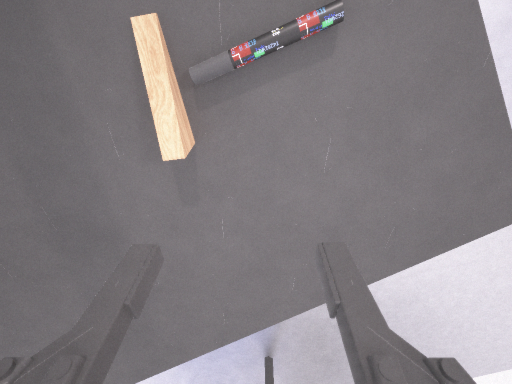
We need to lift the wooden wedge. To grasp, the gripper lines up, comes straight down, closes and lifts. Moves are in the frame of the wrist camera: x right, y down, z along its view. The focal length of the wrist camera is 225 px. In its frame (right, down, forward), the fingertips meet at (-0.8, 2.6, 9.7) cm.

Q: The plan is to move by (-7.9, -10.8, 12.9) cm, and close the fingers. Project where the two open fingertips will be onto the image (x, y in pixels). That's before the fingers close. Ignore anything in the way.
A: (136, 110) and (201, 108)

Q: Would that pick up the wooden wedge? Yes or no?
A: Yes
